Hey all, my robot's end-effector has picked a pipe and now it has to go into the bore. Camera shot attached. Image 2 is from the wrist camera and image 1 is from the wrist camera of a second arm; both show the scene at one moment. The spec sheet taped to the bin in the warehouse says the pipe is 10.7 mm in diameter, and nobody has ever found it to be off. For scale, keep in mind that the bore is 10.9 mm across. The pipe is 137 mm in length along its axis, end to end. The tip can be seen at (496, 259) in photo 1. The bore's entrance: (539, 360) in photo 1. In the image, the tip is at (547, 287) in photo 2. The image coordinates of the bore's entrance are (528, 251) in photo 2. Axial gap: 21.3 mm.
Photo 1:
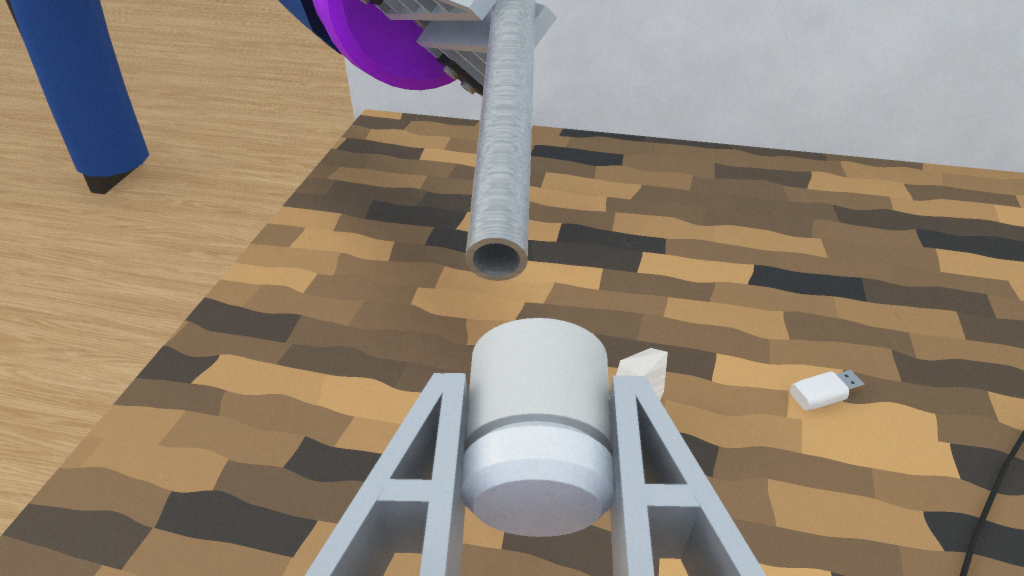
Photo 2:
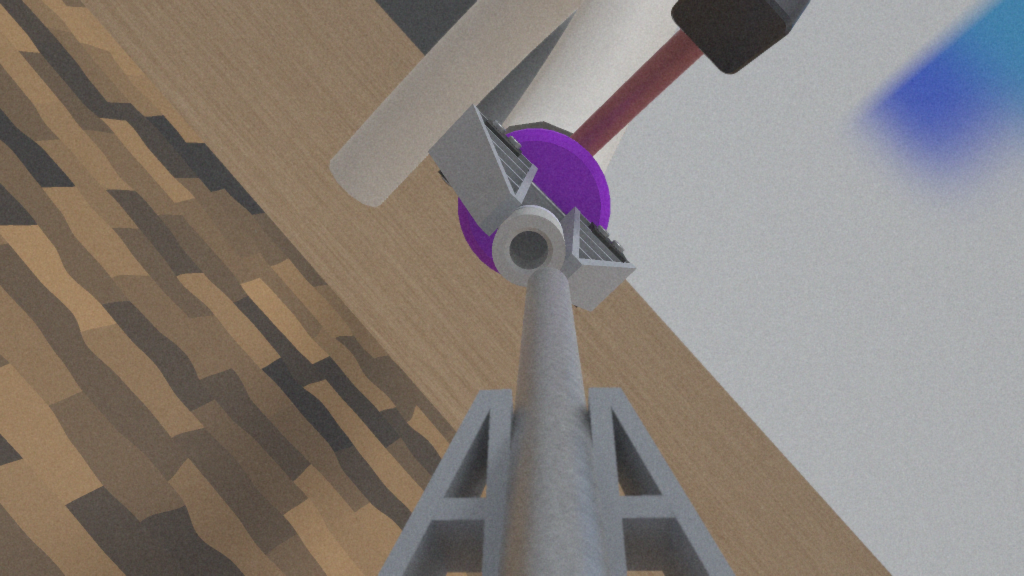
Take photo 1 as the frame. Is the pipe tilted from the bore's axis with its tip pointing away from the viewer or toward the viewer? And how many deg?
0°
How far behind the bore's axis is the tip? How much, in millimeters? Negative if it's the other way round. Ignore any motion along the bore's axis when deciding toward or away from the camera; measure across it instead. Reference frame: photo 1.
+0.6
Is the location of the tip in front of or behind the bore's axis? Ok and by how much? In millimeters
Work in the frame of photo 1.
0.6 mm behind
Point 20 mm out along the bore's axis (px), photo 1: (540, 264)
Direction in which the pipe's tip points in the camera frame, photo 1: [-0.03, 0.75, -0.67]
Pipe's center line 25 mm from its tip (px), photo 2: (548, 313)
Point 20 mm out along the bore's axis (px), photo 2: (527, 265)
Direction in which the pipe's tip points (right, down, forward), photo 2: [0.03, -0.22, 0.97]
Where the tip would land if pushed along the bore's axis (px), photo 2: (547, 270)
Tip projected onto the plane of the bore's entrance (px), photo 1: (489, 360)
